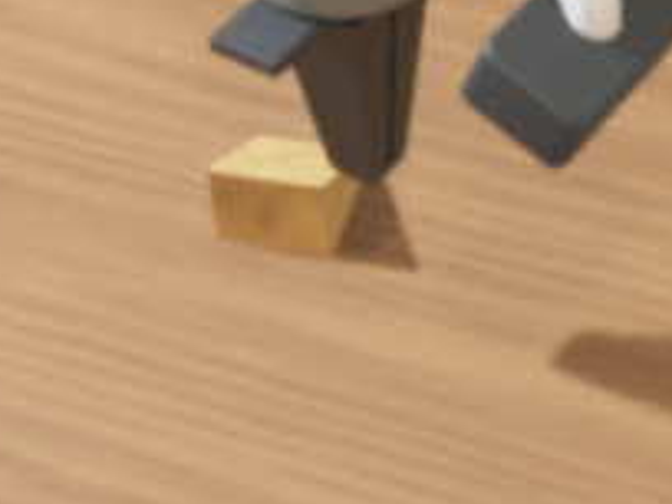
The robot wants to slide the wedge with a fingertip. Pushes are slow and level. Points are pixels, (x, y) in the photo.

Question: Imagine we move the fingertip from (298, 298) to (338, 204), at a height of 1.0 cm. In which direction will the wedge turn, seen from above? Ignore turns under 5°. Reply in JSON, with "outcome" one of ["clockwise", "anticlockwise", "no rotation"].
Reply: {"outcome": "anticlockwise"}
